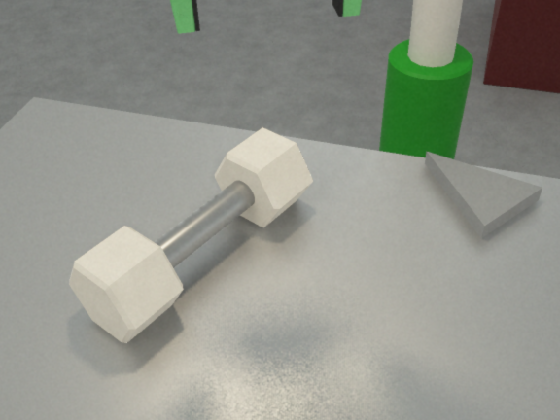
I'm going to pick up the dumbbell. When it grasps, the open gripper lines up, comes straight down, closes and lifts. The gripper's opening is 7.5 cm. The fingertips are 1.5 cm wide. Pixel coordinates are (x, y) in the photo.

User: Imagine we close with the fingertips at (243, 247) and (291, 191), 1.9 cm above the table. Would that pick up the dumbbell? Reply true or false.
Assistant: false
